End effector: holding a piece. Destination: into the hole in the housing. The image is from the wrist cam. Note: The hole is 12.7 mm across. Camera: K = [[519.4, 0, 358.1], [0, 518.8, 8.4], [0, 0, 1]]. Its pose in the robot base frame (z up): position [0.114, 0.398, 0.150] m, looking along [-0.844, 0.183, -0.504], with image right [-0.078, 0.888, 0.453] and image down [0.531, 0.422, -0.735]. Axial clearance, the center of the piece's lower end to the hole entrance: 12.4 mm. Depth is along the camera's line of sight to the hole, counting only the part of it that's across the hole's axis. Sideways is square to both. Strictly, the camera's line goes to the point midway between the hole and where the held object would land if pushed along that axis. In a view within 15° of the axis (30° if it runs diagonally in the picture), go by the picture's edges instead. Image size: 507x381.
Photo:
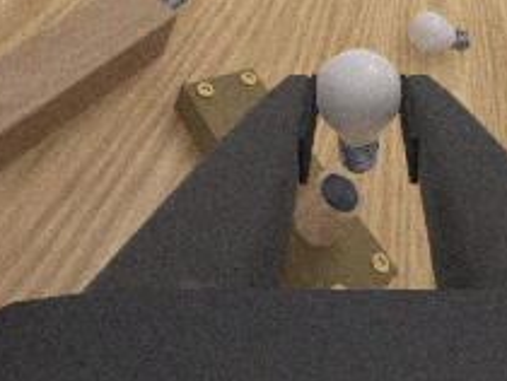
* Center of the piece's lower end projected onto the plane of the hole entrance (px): (340, 181)
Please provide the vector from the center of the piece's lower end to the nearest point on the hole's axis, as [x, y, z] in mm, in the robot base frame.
[3.7, 0.3, 0.0]
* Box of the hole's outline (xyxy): [320, 173, 358, 211]
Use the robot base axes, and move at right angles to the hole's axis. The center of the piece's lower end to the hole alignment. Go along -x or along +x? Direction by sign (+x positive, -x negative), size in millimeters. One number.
3.7
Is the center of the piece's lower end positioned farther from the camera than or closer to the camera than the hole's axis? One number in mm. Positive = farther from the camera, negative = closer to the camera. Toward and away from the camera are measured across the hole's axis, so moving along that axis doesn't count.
3.2
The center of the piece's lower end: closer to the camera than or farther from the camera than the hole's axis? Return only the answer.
Farther
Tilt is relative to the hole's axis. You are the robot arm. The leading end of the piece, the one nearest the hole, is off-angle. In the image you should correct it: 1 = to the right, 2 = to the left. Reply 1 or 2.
2
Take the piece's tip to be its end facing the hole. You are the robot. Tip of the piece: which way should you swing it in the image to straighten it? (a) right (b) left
b
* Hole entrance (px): (339, 192)
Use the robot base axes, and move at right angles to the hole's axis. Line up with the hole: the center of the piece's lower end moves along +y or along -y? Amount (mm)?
0.3 mm +y
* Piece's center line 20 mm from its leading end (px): (358, 109)
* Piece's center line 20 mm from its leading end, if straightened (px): (391, 115)
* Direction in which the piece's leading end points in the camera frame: [0.00, 0.83, 0.56]
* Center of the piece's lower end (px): (358, 158)
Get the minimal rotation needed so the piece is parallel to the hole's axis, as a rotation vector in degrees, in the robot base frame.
[-27, -2, 0]
